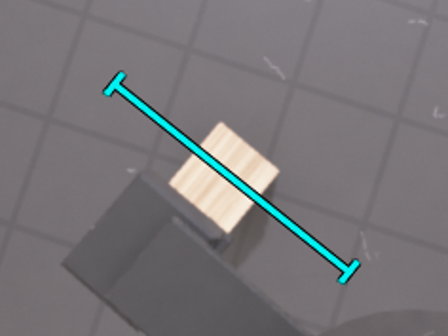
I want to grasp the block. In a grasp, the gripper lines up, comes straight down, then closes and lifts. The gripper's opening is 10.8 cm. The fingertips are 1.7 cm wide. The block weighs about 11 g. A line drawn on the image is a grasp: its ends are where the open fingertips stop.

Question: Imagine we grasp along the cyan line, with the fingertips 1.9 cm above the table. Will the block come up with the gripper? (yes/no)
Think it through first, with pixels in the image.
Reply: Open fingertips: (114, 84) and (349, 271)
Way in: clear.
The fingers overlap it by 0.5 cm from their tips.
Width at the pads: 2.6 cm
Once gripped, the pads press on it head-on.
Weight: about 11 g
Center of mass: (226, 176), 0.1 cm horizontally from the middle of where it's gripped
The pads can hold that.
Answer: yes
